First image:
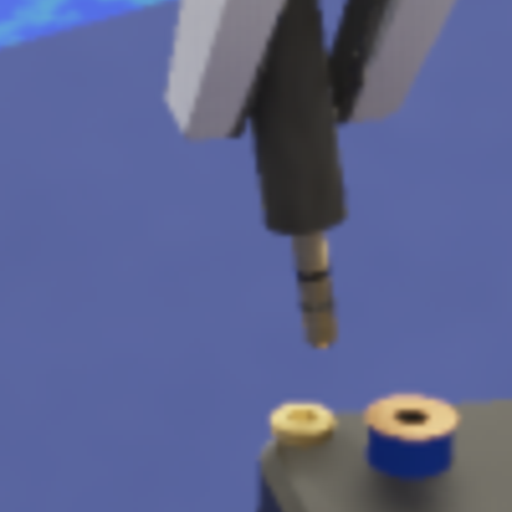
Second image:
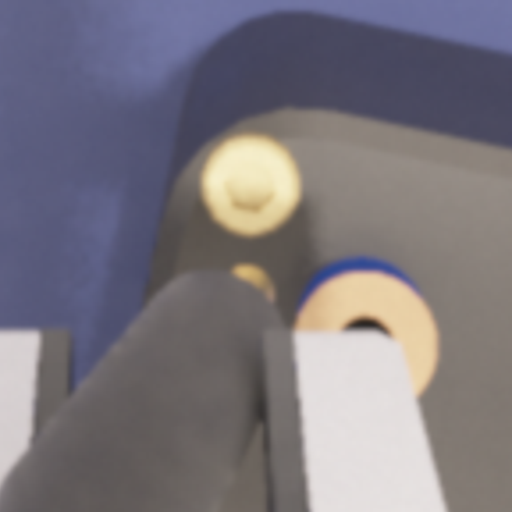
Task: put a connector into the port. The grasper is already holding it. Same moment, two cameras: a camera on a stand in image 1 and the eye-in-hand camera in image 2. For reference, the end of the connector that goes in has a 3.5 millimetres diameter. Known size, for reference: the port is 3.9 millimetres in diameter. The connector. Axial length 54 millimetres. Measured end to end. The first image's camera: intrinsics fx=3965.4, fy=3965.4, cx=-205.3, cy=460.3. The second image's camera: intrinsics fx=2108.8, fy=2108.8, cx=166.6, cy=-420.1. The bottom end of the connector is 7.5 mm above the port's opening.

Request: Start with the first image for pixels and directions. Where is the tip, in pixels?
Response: (322, 342)

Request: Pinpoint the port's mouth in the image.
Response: (411, 417)

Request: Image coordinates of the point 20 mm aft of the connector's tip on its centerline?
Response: (298, 163)

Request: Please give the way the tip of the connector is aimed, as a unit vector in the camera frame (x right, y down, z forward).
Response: [0.18, 0.89, 0.42]

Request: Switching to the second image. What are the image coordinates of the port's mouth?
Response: (365, 344)

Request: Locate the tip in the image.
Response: (248, 293)

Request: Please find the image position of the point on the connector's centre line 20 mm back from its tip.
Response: (196, 372)

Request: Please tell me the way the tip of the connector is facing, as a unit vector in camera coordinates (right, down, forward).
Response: [0.18, 0.12, 0.98]

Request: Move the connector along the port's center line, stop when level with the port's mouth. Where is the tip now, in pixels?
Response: (248, 259)

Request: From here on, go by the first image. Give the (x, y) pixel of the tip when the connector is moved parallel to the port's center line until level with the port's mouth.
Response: (320, 407)

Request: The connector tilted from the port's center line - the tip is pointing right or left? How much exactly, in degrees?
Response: 9° right

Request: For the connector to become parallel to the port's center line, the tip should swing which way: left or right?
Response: left

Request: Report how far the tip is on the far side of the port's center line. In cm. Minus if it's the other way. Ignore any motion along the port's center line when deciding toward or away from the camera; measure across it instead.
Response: 0.1

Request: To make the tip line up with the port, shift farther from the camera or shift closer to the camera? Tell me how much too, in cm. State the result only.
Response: 0.1 cm closer

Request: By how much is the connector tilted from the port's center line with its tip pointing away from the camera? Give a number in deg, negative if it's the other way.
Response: -1
